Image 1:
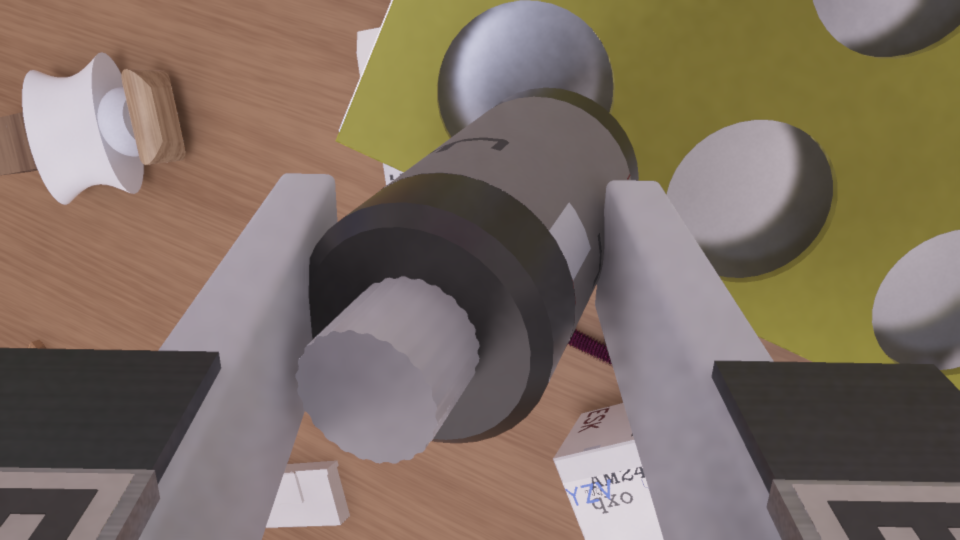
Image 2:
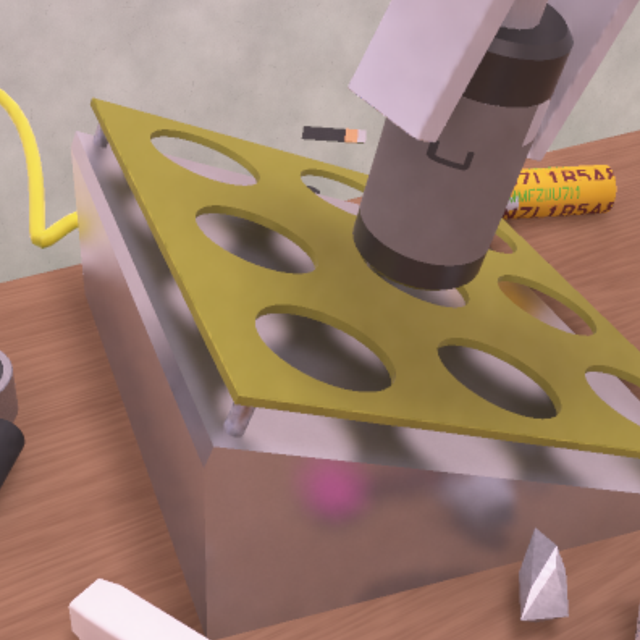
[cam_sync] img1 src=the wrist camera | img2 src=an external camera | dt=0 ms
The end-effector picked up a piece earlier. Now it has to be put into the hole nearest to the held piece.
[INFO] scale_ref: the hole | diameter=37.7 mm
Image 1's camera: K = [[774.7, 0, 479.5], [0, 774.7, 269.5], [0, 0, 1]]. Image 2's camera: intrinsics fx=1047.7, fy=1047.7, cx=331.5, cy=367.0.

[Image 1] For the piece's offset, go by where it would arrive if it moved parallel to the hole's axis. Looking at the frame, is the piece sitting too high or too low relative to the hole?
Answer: Too low

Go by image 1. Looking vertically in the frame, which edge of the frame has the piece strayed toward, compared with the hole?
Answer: The bottom edge

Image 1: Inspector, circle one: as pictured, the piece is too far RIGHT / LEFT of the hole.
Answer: Right

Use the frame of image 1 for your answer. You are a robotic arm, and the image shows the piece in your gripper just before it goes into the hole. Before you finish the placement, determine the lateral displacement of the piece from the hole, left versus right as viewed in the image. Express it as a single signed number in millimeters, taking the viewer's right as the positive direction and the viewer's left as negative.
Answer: +4 mm

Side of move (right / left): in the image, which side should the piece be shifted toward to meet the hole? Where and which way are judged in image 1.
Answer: Left

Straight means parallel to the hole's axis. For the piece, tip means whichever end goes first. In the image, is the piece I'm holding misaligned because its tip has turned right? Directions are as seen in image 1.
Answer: Yes

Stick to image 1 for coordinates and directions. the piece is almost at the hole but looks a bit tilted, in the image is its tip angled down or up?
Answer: its tip is angled up.

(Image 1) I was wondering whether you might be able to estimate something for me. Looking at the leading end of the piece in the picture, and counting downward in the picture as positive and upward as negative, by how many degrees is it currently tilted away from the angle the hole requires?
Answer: -3°
